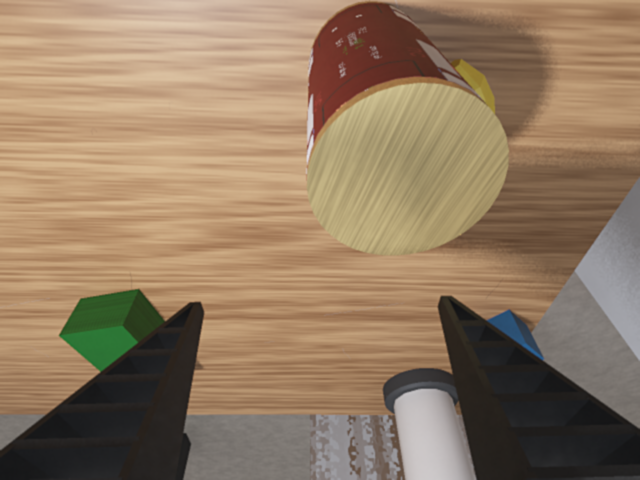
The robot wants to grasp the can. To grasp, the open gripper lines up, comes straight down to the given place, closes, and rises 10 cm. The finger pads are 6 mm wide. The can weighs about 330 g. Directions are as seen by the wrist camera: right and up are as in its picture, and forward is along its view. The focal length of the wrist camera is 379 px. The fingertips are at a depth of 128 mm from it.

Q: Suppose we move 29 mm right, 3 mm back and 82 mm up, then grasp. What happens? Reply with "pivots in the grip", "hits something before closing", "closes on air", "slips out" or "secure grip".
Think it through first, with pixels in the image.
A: Open fingertips: [286, 60] and [529, 55]
Their height above the table: 96 mm
Way in: clear.
The fingers overlap it by 26 mm from their tips.
They meet a corner or a slope.
That's too steep for friction to hold.
Answer: slips out

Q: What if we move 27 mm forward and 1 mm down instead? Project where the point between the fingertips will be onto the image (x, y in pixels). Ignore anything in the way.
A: [320, 296]

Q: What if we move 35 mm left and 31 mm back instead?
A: [184, 324]

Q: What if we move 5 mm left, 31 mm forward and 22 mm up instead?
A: [309, 239]

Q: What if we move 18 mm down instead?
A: [320, 357]
